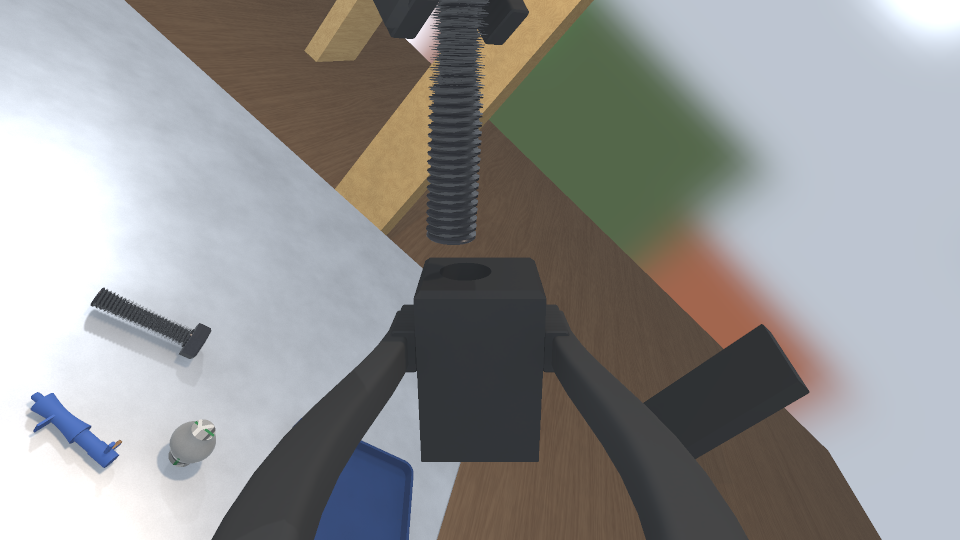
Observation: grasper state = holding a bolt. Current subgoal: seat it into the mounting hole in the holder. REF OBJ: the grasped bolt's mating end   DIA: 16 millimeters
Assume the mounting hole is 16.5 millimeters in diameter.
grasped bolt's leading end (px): [451, 236]
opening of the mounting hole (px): [465, 271]
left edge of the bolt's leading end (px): [427, 235]
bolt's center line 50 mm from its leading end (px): [457, 64]
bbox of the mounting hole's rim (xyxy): [439, 262, 491, 280]
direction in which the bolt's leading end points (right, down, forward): [-0.06, 0.92, 0.40]
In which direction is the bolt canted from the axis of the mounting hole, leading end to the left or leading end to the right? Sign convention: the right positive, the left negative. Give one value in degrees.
-3
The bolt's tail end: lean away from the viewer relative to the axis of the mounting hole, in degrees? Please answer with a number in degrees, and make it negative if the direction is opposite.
-4
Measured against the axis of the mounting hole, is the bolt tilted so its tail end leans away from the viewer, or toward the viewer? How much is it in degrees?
toward, 4 deg
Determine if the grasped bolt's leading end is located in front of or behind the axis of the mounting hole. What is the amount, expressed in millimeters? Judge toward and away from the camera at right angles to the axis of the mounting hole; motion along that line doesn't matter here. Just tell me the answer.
behind, 1 mm
